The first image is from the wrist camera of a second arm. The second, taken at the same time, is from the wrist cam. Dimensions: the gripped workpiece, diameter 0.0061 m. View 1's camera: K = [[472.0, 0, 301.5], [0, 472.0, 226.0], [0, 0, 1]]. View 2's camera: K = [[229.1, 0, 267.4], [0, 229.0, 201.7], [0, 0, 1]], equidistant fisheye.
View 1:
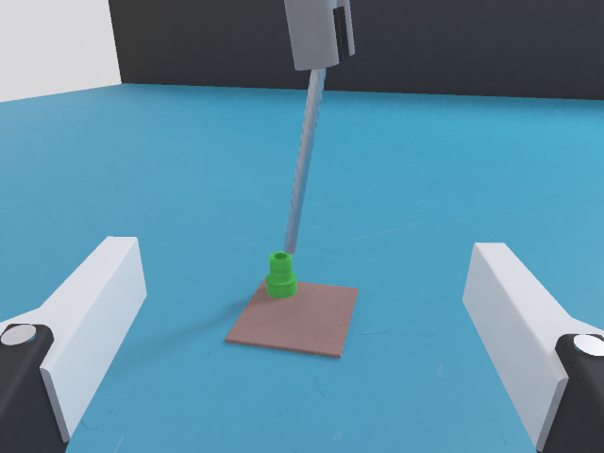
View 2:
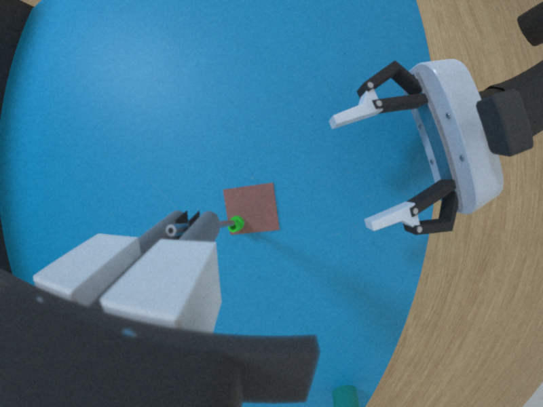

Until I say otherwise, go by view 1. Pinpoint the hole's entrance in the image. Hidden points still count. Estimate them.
[280, 256]
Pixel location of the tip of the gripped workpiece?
[289, 250]
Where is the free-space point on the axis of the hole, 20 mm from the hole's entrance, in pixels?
[278, 218]
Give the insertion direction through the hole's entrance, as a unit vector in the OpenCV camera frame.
[0.02, 0.92, 0.39]
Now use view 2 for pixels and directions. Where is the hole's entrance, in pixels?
[232, 226]
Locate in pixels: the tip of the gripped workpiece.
[231, 222]
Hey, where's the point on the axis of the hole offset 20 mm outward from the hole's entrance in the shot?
[227, 232]
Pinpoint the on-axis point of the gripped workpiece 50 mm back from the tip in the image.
[215, 225]
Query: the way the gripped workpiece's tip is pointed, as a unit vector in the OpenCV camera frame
[0.10, 0.06, 0.99]
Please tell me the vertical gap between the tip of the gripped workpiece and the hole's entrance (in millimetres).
4 mm
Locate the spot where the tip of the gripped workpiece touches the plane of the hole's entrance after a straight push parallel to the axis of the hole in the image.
[232, 222]
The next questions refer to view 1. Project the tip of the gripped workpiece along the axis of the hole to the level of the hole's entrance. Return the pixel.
[289, 257]
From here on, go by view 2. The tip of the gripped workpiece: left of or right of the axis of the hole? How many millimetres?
0 mm
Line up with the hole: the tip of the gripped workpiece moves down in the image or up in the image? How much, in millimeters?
down, 5 mm
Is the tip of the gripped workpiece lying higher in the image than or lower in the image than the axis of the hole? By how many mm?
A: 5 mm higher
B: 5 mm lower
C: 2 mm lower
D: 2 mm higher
A
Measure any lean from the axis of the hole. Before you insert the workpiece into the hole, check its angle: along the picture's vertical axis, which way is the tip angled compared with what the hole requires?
Down
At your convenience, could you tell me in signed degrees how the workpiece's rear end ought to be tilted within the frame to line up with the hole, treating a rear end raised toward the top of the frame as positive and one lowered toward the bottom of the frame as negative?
-11°
